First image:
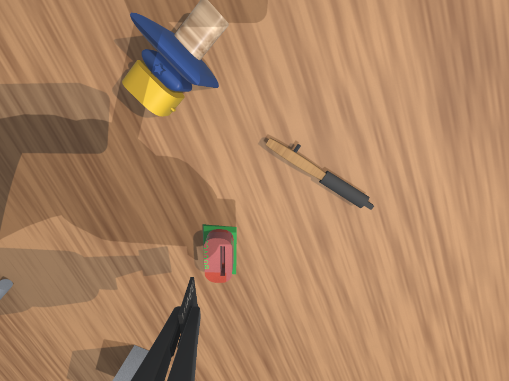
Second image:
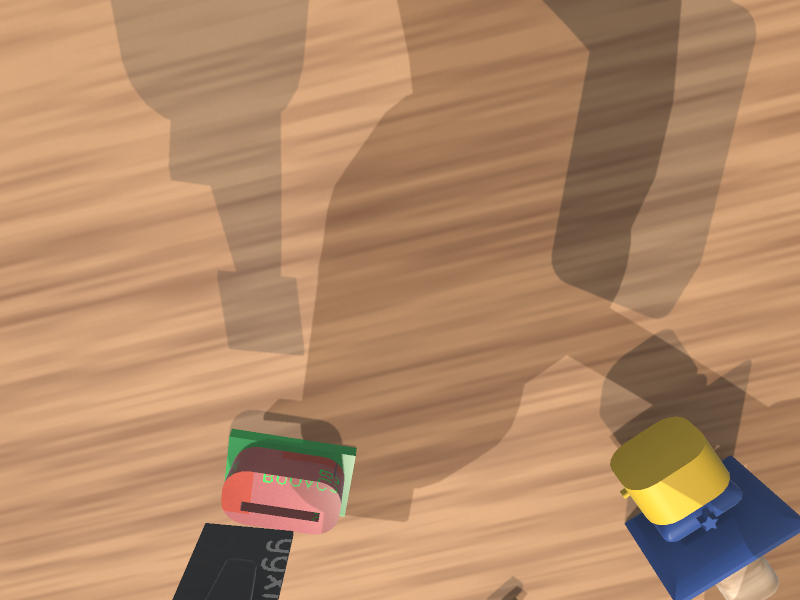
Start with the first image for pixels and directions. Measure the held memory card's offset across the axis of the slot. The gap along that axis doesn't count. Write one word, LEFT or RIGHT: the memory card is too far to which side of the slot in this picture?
LEFT

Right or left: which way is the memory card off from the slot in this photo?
It's off to the left.

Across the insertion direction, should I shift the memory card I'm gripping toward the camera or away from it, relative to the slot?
I should shift it toward the camera.

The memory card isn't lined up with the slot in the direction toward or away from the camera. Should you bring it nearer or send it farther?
Nearer

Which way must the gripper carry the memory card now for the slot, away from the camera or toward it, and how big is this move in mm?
Toward the camera, 8.4 mm.

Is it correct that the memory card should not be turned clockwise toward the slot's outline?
No

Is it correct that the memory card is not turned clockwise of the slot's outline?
Yes

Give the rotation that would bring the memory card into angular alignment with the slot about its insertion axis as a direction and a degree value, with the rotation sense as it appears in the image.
clockwise 4 deg

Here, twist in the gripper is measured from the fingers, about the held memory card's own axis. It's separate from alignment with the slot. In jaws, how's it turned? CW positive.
-2°

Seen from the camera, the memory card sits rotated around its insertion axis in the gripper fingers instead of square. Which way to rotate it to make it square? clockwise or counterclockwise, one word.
clockwise

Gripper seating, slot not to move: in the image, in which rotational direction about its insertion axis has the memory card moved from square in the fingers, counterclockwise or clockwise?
Counterclockwise
